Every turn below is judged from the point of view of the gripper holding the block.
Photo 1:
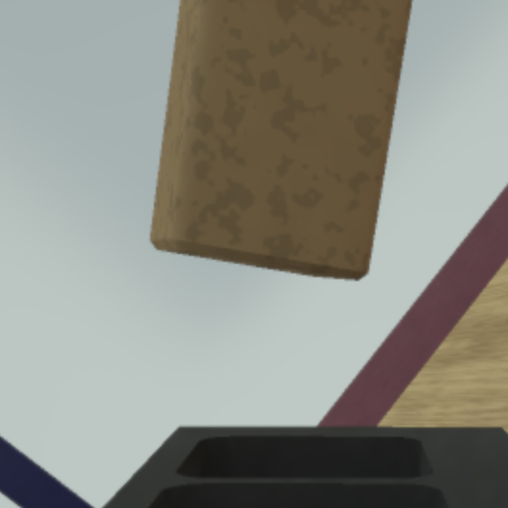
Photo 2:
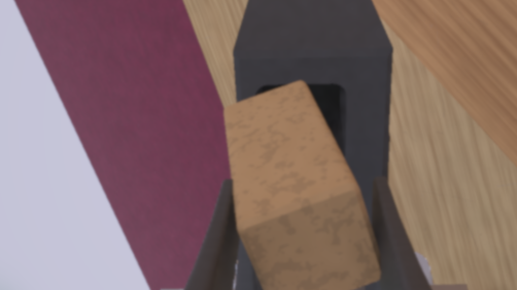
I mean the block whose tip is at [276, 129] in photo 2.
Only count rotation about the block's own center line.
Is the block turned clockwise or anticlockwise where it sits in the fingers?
Anticlockwise
